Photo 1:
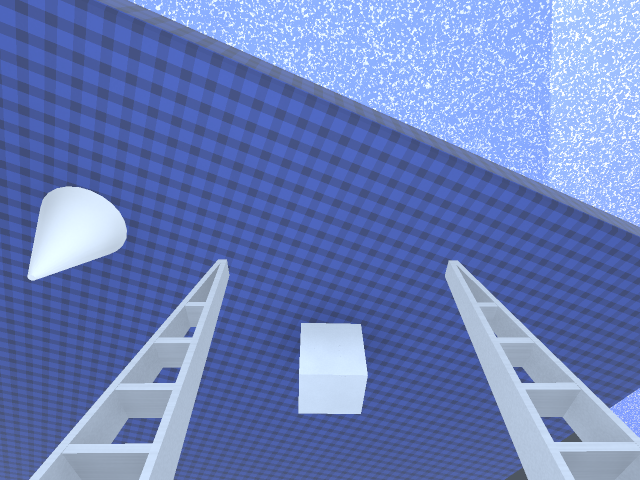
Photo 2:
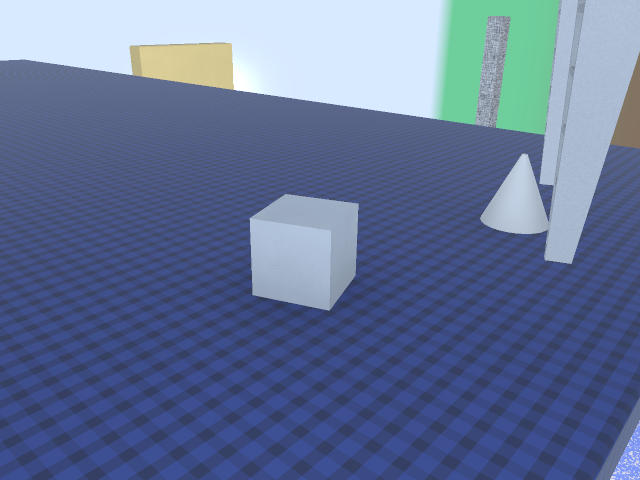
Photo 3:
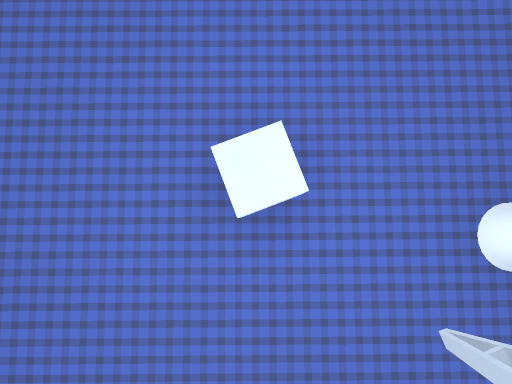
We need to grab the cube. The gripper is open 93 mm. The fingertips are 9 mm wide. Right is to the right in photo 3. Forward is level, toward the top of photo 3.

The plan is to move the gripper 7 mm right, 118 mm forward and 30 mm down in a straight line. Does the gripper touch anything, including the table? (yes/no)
yes
